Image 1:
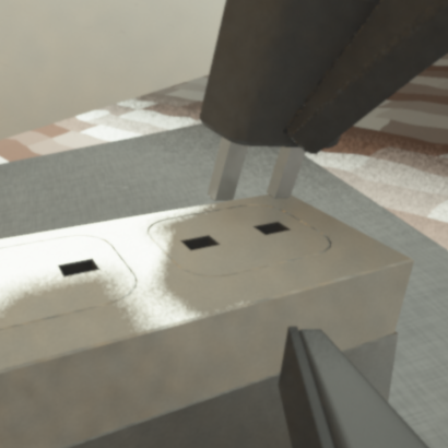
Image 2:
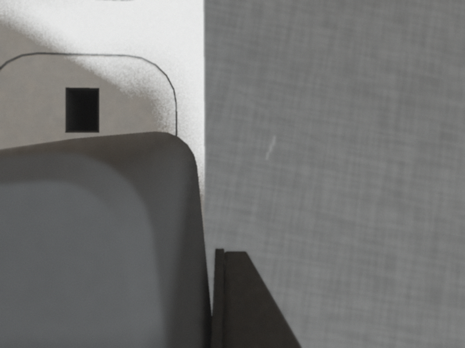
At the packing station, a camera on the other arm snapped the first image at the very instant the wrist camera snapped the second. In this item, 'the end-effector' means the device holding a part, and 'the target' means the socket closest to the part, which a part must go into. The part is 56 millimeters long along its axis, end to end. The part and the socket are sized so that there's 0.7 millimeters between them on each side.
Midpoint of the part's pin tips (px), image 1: [250, 197]
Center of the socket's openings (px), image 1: [237, 235]
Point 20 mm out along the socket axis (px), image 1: [243, 161]
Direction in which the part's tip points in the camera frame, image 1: [-0.20, 0.86, 0.47]
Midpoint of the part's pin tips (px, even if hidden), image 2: [155, 237]
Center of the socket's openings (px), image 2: [82, 169]
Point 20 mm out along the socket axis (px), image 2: [51, 163]
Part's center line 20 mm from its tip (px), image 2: [131, 276]
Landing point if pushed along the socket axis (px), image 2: [156, 235]
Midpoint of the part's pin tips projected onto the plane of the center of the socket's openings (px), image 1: [248, 209]

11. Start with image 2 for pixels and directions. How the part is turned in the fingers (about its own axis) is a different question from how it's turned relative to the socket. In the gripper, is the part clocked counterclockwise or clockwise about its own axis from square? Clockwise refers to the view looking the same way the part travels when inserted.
Counterclockwise

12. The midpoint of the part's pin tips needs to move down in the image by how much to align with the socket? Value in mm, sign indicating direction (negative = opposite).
-12.3

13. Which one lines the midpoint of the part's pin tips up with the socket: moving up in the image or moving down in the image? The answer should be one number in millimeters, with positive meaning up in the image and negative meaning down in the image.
12.3

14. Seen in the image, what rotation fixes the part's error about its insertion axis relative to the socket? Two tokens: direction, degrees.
clockwise 5.0

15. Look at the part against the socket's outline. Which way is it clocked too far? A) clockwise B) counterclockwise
B

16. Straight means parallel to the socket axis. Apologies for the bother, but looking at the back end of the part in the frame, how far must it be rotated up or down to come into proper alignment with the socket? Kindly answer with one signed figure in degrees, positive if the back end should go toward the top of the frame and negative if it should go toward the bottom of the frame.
+9.2°
